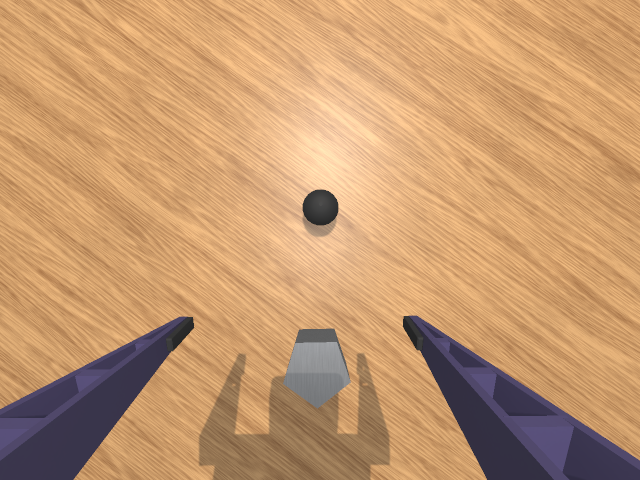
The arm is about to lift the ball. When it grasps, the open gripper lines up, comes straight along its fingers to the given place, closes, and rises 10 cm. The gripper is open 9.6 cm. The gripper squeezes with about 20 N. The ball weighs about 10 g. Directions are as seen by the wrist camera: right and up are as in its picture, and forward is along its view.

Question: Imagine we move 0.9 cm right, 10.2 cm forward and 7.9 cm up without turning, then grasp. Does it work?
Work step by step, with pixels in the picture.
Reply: Open fingertips: (263, 192) and (373, 191)
Their height above the table: 2.2 cm
Way in: clear.
The fingers overlap it by 0.9 cm from their tips.
They meet a corner or a slope.
That's too steep for friction to hold.
Answer: No
